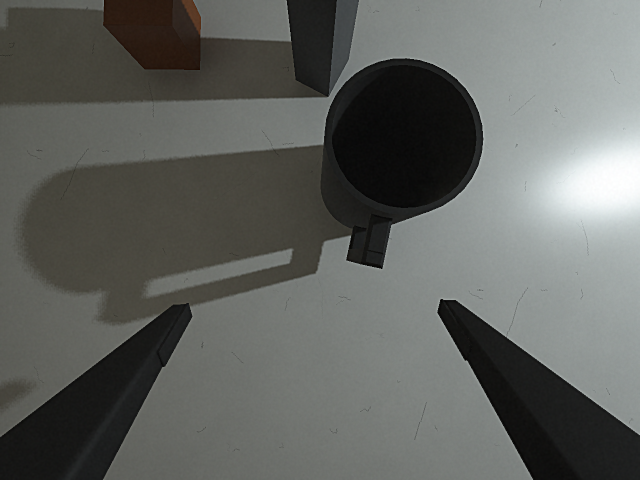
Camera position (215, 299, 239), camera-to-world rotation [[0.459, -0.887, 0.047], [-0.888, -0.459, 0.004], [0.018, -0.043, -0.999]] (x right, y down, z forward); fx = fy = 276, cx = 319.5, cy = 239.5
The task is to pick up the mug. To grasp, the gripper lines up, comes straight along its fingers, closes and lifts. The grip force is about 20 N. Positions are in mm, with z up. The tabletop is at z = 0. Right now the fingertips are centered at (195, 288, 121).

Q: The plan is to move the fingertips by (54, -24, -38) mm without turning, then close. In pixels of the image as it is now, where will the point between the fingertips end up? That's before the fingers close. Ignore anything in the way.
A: (396, 227)

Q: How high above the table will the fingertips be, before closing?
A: 84 mm

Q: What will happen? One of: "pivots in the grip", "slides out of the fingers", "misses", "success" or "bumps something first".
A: success

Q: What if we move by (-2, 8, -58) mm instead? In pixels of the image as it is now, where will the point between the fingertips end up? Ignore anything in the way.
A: (303, 285)

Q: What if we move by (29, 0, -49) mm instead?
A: (337, 248)

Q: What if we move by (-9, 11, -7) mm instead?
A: (284, 311)
